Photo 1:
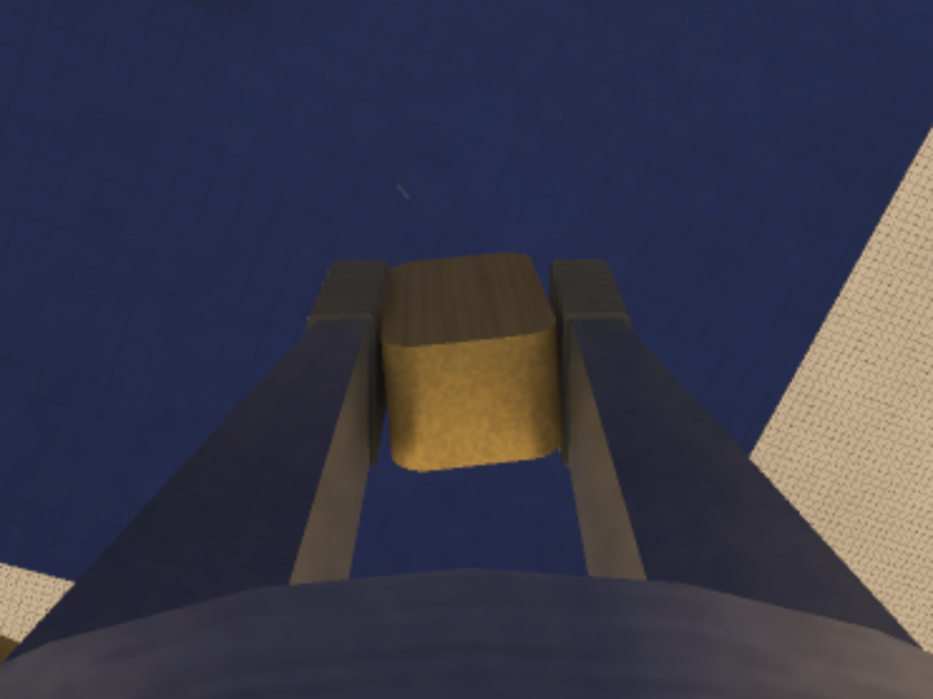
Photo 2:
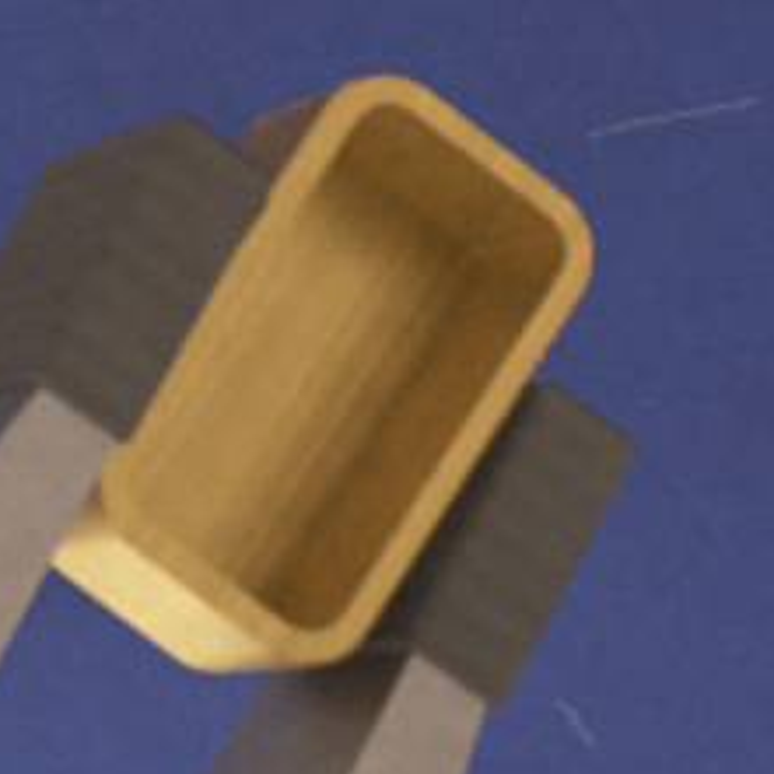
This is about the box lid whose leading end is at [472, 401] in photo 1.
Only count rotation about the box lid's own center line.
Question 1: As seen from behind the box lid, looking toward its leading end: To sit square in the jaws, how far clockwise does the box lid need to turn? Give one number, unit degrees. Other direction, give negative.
3

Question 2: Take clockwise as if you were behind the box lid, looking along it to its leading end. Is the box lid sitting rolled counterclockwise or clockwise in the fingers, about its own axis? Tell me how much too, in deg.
Counterclockwise, 3 deg

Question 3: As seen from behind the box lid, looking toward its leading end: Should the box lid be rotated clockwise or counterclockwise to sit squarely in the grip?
Clockwise

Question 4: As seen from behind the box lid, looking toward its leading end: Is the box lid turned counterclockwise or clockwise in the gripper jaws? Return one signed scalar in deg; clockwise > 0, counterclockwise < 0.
-3
